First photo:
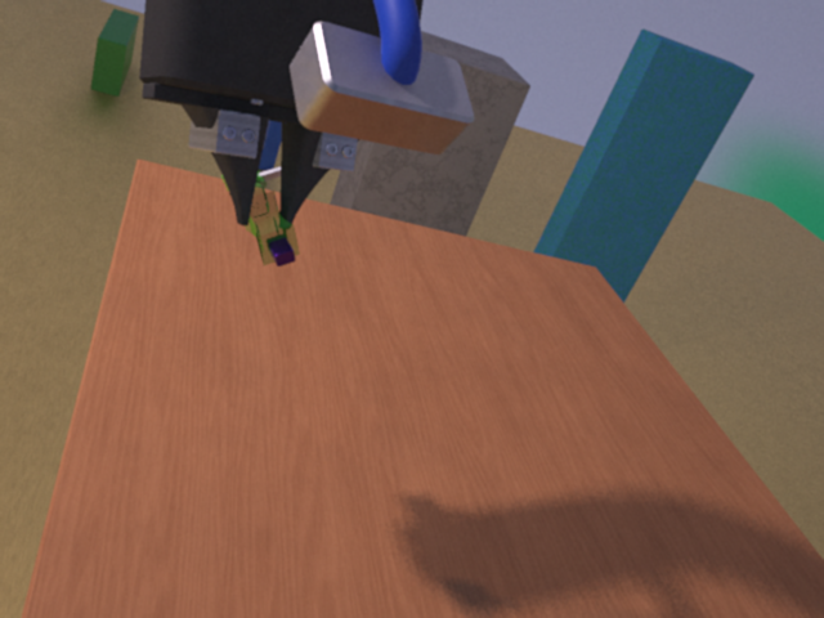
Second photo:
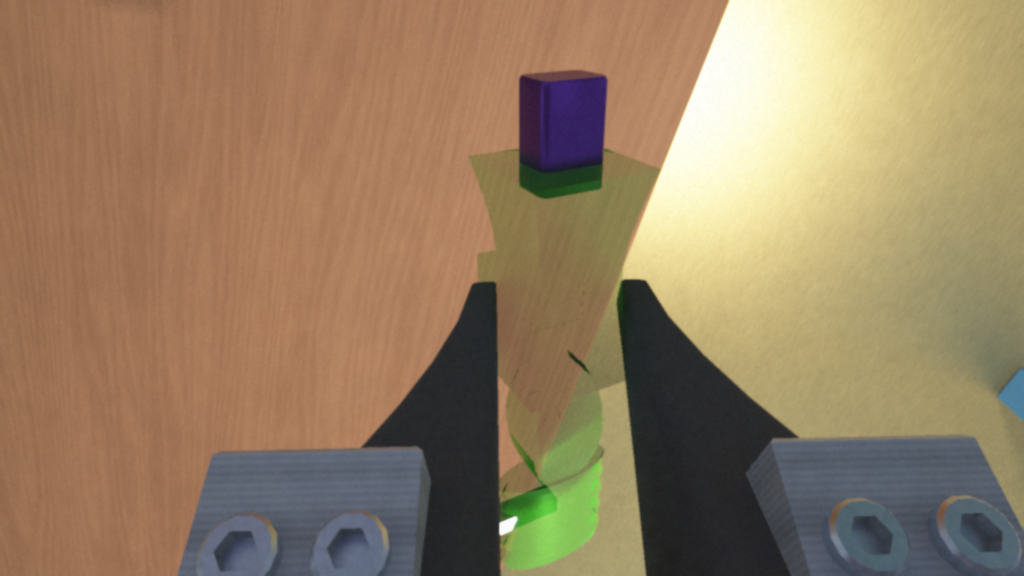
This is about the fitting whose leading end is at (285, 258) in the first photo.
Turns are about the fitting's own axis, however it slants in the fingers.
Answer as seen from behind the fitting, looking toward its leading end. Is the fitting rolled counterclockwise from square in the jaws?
No

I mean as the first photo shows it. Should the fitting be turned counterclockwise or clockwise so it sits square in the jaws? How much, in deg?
Clockwise, 27°

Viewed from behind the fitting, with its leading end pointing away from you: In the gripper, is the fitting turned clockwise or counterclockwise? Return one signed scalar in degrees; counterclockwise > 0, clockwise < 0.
-27

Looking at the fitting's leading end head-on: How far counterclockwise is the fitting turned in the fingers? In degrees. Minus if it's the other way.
27
